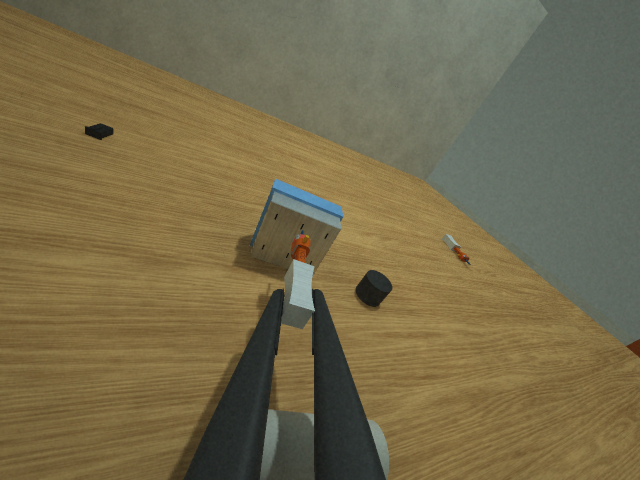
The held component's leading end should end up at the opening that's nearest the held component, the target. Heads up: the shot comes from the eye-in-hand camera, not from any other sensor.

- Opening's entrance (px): (301, 226)
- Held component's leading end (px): (301, 232)
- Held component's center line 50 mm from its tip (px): (298, 282)
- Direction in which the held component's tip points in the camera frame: [-0.02, -0.56, 0.83]
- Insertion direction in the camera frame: [-0.02, -0.56, 0.83]
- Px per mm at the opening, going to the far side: 1.2
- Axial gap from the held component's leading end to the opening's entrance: 8.5 mm
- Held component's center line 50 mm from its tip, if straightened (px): (298, 282)
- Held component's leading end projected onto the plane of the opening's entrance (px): (302, 226)
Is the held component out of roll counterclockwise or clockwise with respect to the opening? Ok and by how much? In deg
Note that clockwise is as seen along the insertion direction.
Hard to tell from this view: probably between 25 degrees clockwise and 14 degrees counterclockwise. I'd look again from closer, or from another side.
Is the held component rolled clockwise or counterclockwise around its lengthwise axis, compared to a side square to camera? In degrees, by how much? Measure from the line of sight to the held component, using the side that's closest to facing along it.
Hard to tell from this view: probably between 40 degrees clockwise and 1 degree clockwise. I'd look again from closer, or from another side.
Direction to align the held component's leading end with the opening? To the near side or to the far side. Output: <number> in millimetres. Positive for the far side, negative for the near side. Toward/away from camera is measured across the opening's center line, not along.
+0.1
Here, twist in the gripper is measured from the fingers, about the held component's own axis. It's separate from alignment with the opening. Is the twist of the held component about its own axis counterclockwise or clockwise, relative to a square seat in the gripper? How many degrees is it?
Unclear from this view: probably between 30 degrees clockwise and 9 degrees counterclockwise. A closer look or another angle would help.
